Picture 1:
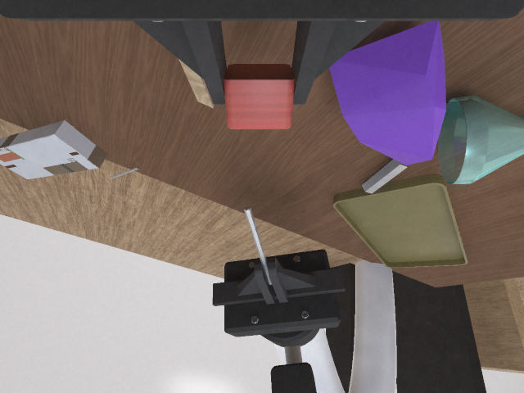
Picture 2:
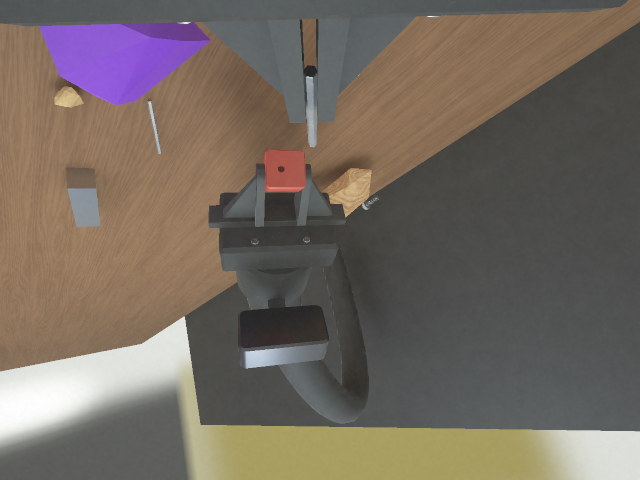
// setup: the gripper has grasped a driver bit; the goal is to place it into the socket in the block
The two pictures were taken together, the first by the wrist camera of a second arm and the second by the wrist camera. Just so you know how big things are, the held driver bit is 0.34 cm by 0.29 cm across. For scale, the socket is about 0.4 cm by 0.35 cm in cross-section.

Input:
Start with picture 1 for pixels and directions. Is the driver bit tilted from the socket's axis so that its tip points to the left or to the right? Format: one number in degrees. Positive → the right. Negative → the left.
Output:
-12
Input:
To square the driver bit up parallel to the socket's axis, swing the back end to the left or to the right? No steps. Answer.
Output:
left
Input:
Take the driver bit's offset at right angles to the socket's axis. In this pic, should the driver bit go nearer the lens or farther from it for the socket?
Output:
Nearer
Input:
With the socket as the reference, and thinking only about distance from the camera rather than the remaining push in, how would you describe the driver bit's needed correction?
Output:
Closer to the camera
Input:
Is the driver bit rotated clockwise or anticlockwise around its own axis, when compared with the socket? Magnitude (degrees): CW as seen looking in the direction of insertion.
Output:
Can't tell exactly from this view: somewhere between 2° anticlockwise and 40° anticlockwise. I'd look again from closer, or from another side.
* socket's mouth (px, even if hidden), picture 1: (266, 118)
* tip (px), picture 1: (247, 207)
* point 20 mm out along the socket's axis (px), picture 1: (265, 165)
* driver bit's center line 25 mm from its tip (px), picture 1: (258, 242)
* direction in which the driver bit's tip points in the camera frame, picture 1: [-0.21, -0.76, -0.61]
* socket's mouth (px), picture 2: (281, 168)
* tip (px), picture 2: (312, 143)
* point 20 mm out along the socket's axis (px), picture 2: (285, 161)
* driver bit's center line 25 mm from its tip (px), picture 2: (311, 124)
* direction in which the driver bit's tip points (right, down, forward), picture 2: [0.00, -0.02, 1.00]
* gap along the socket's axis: 45.4 mm
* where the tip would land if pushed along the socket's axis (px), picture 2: (296, 164)
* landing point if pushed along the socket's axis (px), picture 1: (243, 115)
